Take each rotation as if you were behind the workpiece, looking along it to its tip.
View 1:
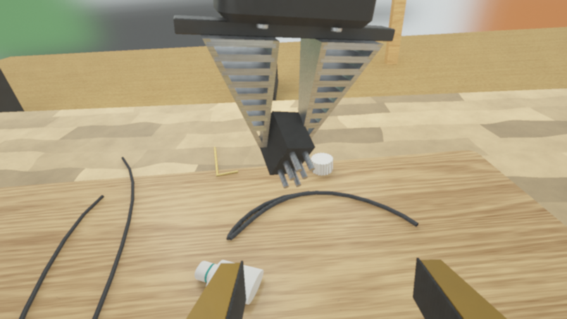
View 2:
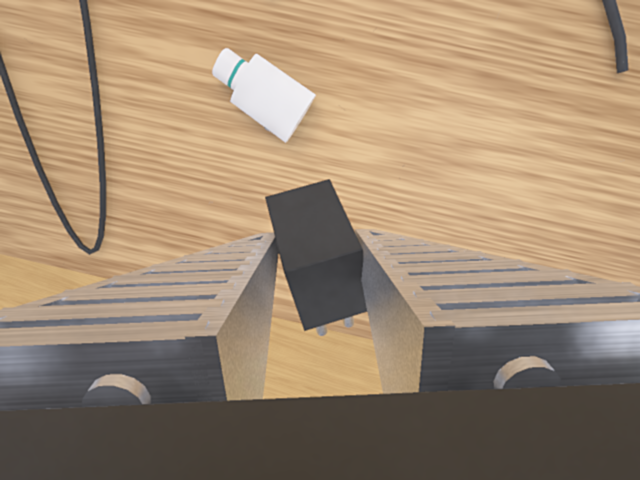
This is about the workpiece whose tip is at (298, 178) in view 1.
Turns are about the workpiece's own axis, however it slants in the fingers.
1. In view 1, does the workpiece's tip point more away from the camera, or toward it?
toward
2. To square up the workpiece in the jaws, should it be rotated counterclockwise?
no
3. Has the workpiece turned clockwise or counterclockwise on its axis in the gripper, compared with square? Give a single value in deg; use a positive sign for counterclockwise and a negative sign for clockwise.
13
